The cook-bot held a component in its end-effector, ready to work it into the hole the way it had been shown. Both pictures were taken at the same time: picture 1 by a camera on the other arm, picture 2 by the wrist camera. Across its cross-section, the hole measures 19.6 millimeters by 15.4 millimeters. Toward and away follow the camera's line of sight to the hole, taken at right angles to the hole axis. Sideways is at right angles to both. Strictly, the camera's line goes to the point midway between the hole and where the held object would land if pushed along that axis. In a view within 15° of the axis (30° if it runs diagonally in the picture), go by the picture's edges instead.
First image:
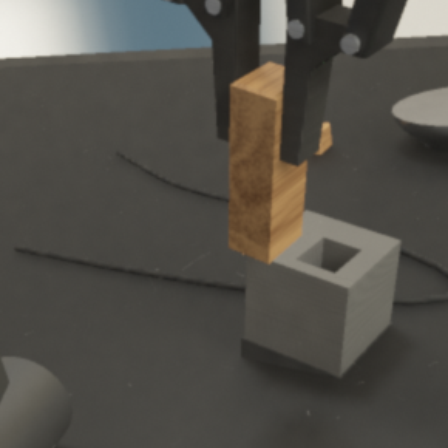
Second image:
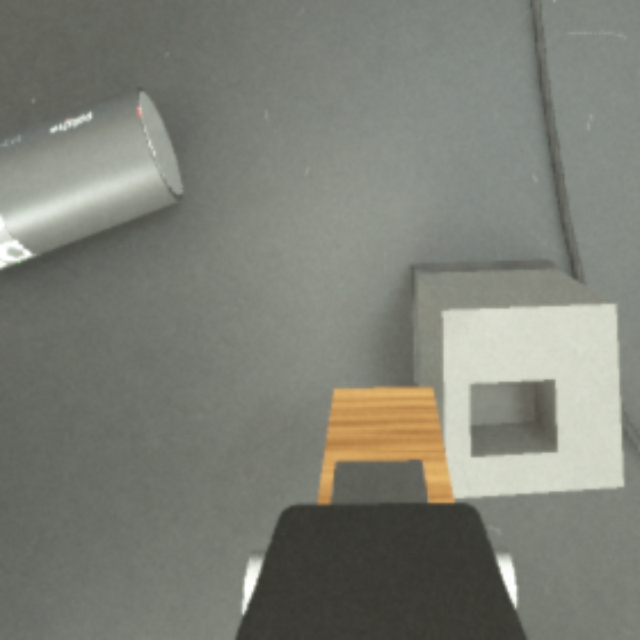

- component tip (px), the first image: (265, 243)
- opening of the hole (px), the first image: (329, 254)
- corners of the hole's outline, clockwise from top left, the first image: (295, 259), (323, 237), (362, 250), (335, 273)
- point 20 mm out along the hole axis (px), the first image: (333, 202)
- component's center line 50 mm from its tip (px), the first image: (271, 95)
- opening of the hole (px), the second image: (513, 417)
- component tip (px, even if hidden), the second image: (383, 424)
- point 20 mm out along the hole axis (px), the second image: (546, 466)
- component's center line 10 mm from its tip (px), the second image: (384, 454)
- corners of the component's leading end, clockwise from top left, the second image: (339, 391), (427, 390), (428, 457), (339, 458)
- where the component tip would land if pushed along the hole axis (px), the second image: (376, 391)
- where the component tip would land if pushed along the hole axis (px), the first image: (263, 285)
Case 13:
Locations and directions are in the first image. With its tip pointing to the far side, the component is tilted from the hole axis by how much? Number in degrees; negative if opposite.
+6
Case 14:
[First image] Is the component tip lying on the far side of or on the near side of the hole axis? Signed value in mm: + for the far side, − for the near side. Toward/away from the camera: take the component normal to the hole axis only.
-23
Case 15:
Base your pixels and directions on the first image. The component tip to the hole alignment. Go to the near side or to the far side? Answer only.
far side
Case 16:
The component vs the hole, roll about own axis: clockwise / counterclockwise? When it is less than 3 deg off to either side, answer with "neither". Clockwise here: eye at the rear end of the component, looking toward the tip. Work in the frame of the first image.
neither
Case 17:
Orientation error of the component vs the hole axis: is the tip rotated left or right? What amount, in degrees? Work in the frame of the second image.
right, 6 deg
